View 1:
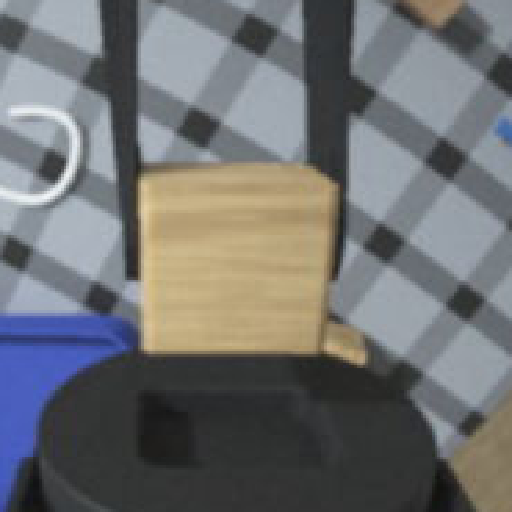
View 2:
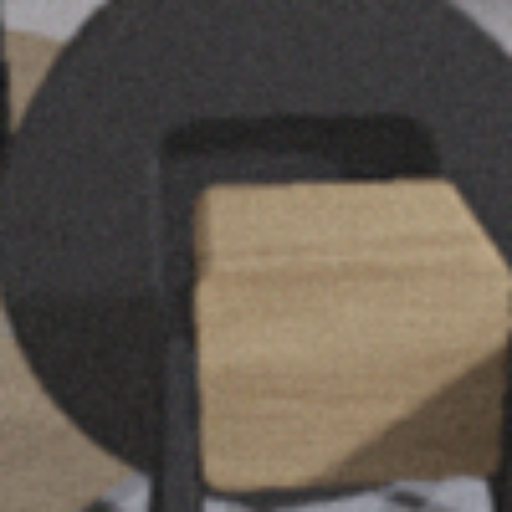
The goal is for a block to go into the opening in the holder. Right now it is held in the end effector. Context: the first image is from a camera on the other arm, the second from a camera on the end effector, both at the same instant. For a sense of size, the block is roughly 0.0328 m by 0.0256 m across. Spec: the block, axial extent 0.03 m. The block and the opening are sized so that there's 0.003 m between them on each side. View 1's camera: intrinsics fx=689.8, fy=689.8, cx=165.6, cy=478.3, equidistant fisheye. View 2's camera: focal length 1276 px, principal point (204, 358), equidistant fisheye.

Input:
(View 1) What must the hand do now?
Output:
Shift the block 0.0023 m right. Then push it straight in.
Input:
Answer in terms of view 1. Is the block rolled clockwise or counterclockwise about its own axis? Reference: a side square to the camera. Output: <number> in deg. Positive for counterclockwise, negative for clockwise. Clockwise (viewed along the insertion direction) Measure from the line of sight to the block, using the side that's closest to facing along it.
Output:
+7
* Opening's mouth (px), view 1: (235, 421)
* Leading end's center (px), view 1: (228, 326)
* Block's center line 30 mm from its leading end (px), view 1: (234, 172)
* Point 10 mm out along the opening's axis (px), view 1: (237, 378)
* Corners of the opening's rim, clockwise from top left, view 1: (142, 387), (311, 387), (343, 462), (140, 464)
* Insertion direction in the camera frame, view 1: [0.00, 0.82, 0.57]
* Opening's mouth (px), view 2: (295, 230)
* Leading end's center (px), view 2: (326, 280)
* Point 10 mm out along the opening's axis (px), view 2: (301, 253)
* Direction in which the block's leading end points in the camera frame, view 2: [-0.01, -0.40, 0.91]
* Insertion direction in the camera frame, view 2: [-0.01, -0.40, 0.91]
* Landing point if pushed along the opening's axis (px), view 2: (311, 228)
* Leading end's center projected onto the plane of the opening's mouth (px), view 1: (224, 422)
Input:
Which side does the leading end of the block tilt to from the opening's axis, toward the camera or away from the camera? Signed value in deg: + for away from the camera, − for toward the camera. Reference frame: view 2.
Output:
0
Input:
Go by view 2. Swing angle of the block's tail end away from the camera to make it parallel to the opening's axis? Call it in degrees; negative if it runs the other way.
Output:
0
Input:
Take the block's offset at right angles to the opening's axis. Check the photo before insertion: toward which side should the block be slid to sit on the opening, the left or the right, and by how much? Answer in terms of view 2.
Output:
The left, 2.3 mm
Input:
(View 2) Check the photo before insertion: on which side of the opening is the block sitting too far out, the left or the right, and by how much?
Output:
The right, 2.3 mm
